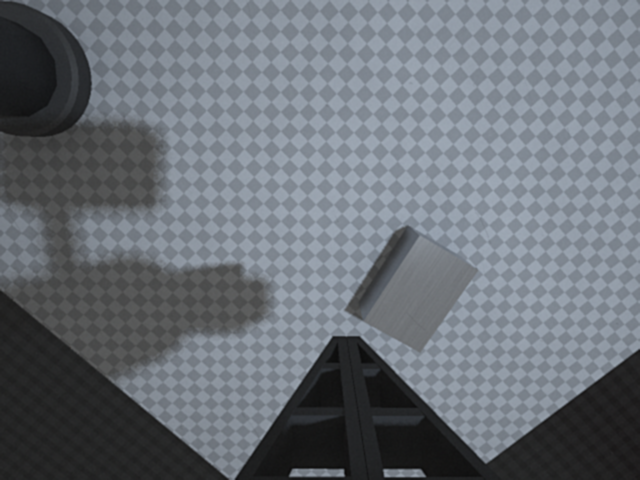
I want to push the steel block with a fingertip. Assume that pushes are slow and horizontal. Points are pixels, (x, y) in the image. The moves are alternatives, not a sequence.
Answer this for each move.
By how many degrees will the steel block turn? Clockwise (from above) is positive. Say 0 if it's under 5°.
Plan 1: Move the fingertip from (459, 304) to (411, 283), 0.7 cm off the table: 0
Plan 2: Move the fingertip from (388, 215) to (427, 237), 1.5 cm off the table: 26
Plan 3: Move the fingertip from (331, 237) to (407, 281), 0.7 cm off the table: 0
